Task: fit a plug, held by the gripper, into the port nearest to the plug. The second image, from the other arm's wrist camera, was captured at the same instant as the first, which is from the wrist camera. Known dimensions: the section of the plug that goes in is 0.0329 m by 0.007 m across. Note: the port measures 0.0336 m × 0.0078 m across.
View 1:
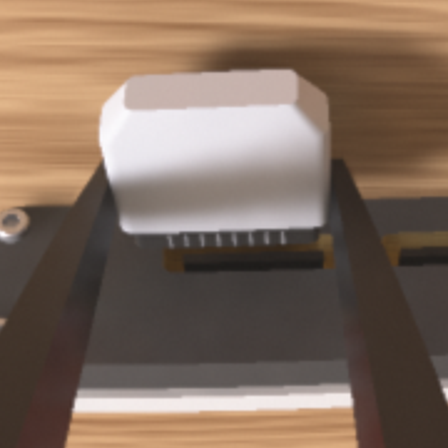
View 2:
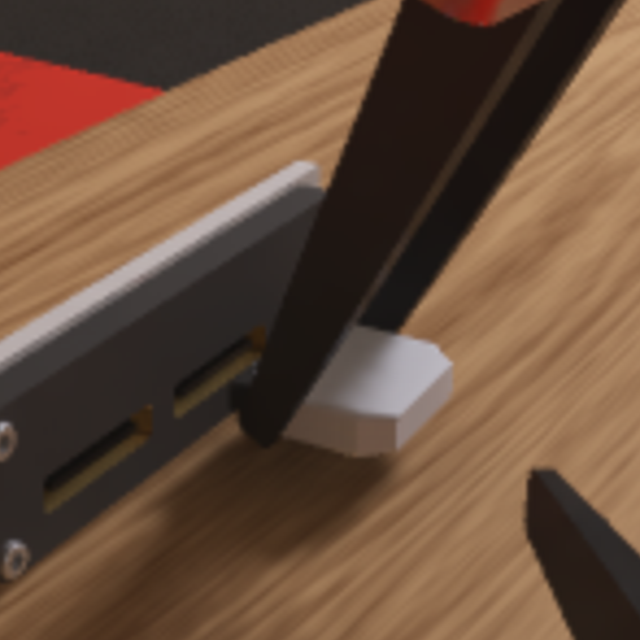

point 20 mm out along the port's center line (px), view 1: [253, 184]
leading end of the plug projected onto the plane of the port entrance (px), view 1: [228, 260]
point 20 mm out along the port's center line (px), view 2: [303, 394]
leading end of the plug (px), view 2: [268, 364]
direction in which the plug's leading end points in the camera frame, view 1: [0.06, 0.69, 0.72]
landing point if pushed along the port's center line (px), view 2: [233, 354]
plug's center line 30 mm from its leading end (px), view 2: [400, 399]
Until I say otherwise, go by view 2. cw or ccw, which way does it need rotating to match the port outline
ccw
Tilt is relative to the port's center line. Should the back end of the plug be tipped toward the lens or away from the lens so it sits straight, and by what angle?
Toward the lens, 3°
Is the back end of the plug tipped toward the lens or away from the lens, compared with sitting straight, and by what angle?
Away from the lens, 3°
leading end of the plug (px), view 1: [227, 231]
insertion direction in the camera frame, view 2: [-0.79, -0.27, 0.56]
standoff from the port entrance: 8.8 mm
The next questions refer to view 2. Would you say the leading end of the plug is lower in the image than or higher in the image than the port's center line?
higher
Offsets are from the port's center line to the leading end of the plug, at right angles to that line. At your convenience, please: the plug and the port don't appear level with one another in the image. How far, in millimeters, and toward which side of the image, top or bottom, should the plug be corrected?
Toward the bottom, 3.7 mm
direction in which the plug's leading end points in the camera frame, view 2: [-0.82, -0.24, 0.52]
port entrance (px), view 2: [221, 369]
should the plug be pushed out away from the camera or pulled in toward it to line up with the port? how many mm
pulled in toward the camera, 3.1 mm
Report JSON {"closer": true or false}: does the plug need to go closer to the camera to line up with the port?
{"closer": true}
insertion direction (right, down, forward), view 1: [0.00, 0.69, 0.72]
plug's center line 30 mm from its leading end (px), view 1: [213, 114]
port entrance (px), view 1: [253, 254]
